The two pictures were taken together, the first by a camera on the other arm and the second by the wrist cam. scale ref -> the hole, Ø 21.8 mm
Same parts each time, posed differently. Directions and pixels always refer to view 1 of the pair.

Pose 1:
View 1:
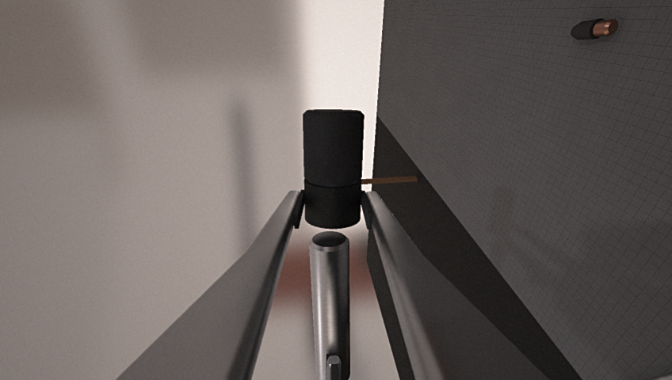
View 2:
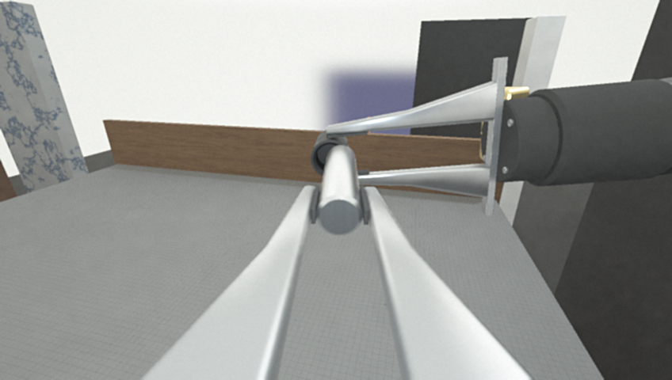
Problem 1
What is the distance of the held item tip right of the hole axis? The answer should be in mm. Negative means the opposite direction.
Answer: -1.8
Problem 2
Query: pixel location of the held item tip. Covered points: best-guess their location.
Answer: [329, 238]
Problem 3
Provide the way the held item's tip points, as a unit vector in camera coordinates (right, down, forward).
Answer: [-0.02, -0.95, -0.32]

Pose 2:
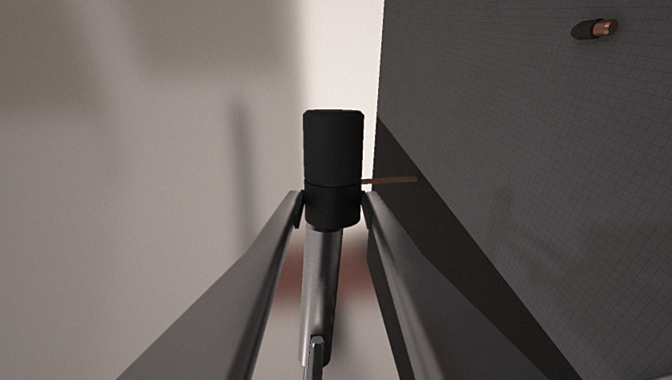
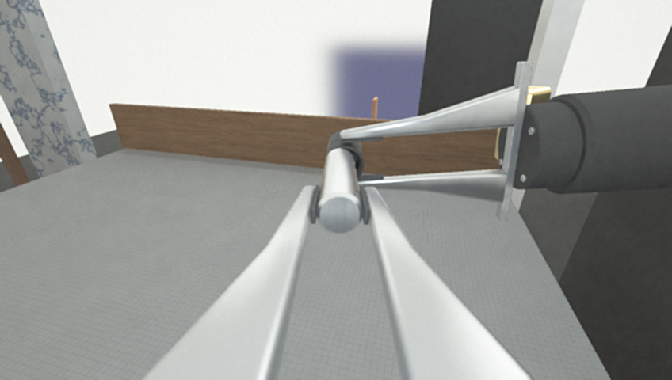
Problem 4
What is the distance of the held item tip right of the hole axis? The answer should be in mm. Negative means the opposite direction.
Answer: -4.2
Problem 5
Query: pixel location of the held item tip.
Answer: [324, 221]
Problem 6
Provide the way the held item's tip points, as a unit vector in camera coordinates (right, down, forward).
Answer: [0.08, -0.96, -0.28]

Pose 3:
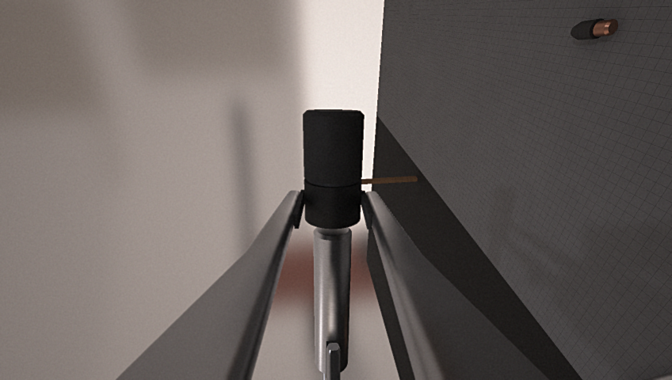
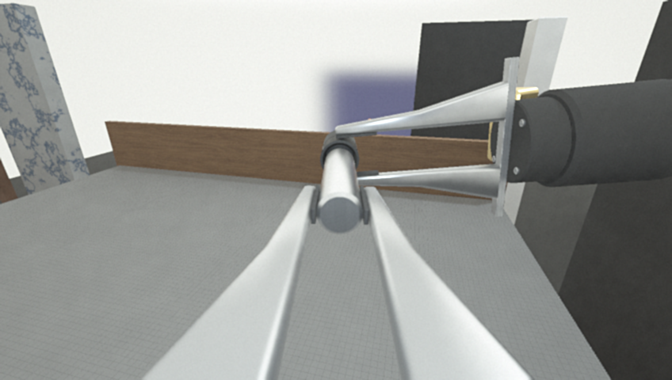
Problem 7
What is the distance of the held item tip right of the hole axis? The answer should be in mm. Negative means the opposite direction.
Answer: 0.0
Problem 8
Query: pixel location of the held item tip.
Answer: [332, 228]
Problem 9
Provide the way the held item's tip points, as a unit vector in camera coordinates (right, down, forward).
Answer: [0.01, -0.95, -0.30]

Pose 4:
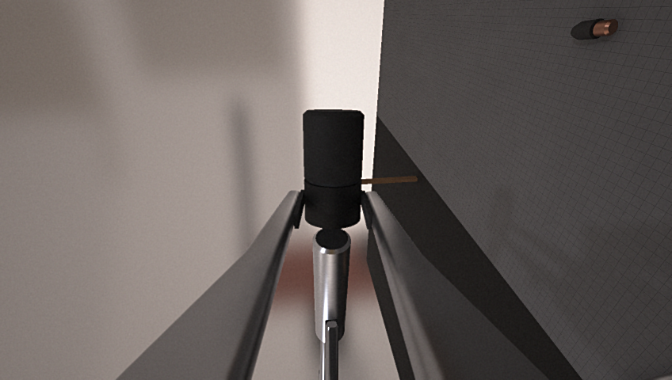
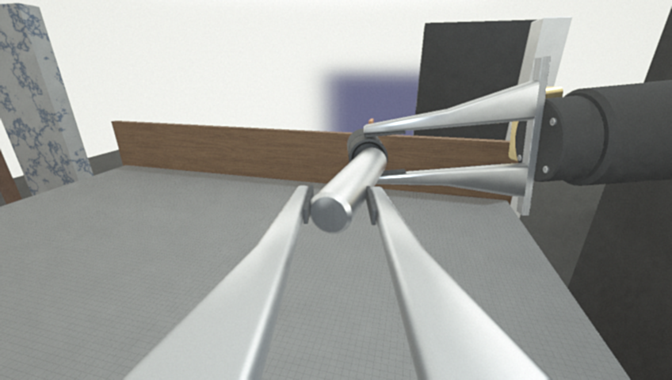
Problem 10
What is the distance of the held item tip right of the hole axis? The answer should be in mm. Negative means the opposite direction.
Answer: -0.4
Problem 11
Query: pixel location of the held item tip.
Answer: [331, 237]
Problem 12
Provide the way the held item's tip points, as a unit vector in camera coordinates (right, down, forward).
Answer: [0.02, -0.81, -0.58]
